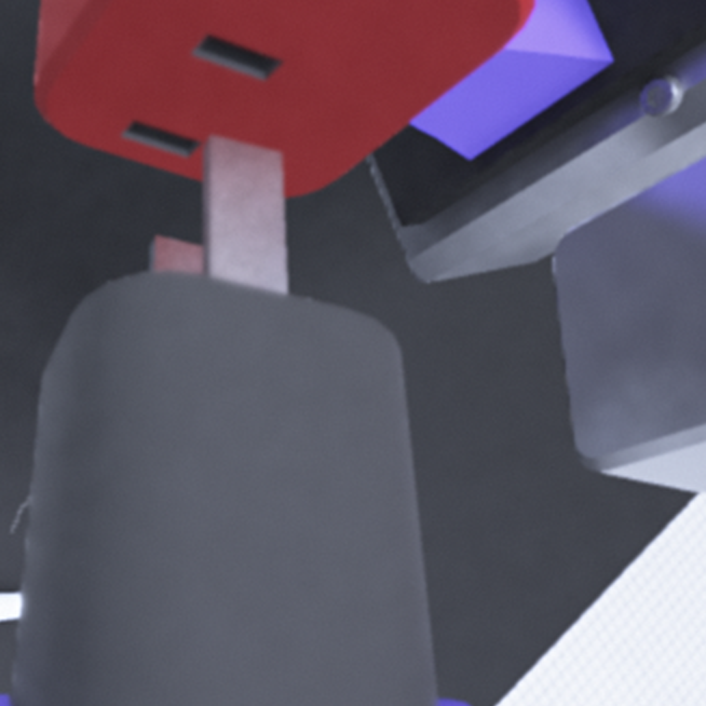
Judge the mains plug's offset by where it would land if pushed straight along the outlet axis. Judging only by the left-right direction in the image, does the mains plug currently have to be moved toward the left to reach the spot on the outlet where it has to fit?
Yes
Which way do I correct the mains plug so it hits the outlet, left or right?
left
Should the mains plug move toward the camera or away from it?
toward
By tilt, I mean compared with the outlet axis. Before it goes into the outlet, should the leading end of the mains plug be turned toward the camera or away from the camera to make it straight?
toward
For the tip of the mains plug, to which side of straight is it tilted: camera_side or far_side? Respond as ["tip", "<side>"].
["tip", "far_side"]
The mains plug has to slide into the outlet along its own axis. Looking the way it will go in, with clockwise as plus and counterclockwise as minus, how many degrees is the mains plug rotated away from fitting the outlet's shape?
-9°
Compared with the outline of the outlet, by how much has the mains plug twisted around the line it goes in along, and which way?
Anticlockwise, 9°.
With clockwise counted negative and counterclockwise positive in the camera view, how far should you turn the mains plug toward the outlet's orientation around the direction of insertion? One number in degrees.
-9°
